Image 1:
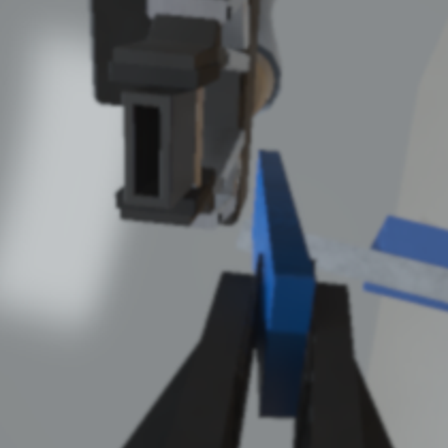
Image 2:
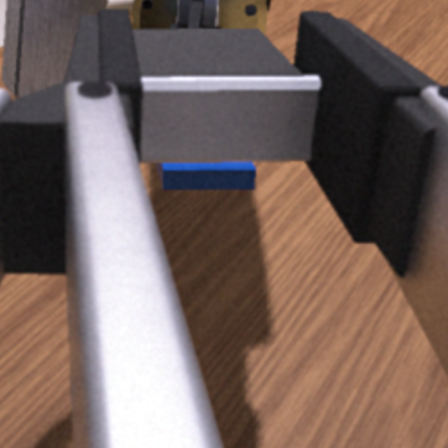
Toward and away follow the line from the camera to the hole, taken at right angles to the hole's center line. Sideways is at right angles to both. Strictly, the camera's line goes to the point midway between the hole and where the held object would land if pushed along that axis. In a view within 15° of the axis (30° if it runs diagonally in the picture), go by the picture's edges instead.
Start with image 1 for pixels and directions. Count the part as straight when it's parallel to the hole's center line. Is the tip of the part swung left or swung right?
It's swung left.
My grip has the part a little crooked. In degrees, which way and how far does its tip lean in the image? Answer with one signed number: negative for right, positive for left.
7°
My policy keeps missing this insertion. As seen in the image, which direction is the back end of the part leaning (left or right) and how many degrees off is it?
Right, 7 degrees
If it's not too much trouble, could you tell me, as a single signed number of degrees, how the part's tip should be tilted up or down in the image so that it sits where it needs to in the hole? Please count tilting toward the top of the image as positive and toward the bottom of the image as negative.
-3°
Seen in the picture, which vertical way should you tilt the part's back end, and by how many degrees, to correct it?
Up, 3°
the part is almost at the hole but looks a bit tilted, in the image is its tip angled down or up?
its tip is angled up.
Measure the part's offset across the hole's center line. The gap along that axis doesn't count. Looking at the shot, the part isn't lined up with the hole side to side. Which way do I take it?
Left
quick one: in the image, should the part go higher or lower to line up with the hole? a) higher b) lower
a
